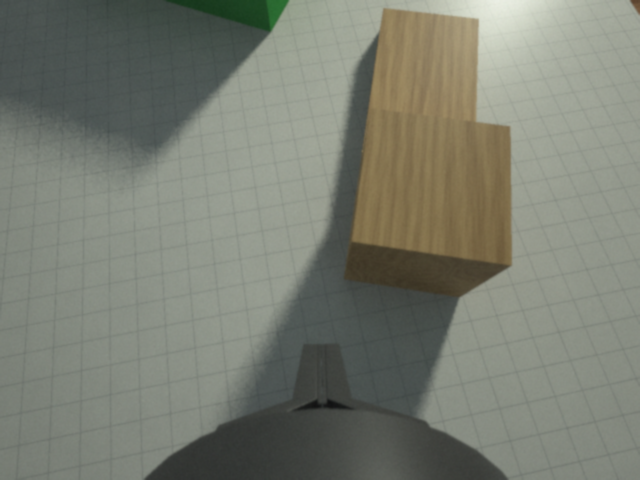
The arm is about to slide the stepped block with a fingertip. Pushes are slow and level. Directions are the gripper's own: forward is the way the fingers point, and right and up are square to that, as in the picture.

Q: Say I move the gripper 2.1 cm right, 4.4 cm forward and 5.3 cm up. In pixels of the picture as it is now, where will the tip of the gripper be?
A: (373, 173)

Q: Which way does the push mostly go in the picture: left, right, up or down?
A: up

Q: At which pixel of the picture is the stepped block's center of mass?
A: (419, 163)

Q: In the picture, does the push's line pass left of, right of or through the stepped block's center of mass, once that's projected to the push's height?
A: Left of it

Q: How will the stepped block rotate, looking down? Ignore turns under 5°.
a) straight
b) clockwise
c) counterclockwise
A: b

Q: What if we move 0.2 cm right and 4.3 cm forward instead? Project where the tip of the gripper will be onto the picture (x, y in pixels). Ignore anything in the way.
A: (324, 300)
